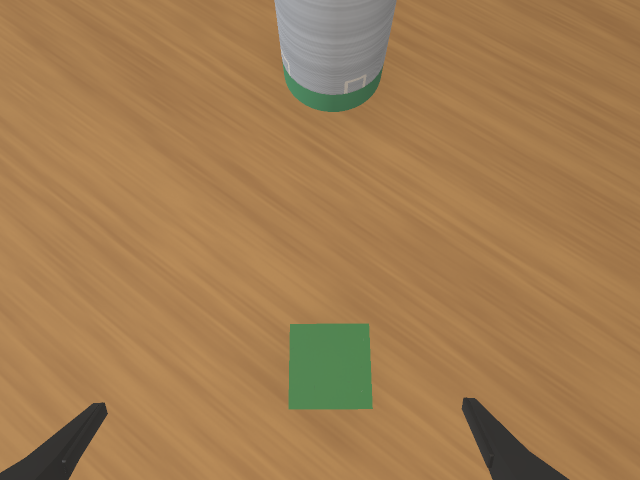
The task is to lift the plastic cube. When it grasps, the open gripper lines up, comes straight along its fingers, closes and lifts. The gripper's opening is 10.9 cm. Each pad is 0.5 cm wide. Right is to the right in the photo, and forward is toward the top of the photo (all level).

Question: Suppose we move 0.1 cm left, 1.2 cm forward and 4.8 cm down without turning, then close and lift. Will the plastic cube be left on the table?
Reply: No.
